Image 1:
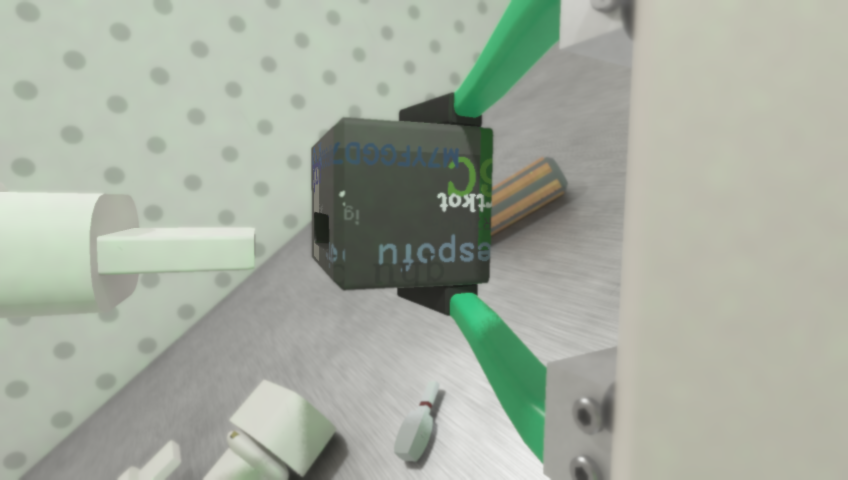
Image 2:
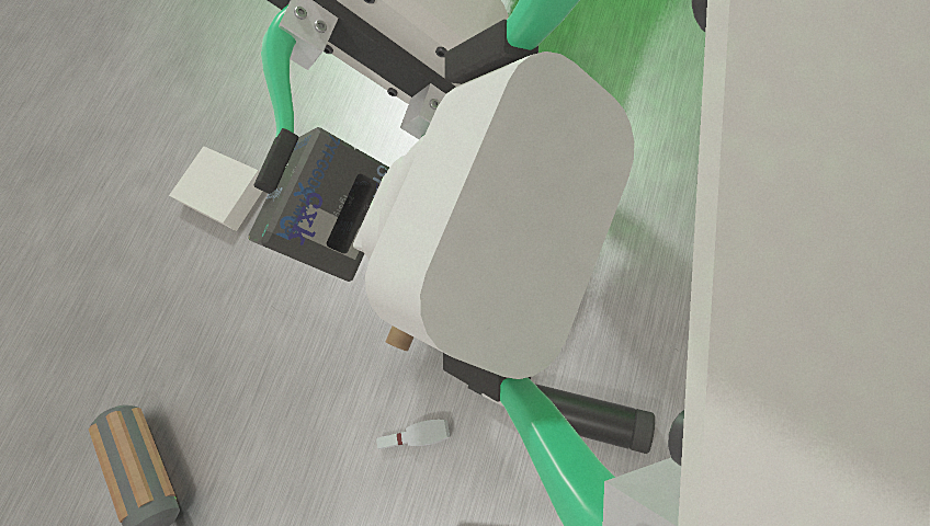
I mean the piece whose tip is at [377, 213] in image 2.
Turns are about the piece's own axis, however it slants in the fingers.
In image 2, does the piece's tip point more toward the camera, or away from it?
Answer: away
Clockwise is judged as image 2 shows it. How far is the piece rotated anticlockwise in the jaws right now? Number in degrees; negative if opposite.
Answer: -26
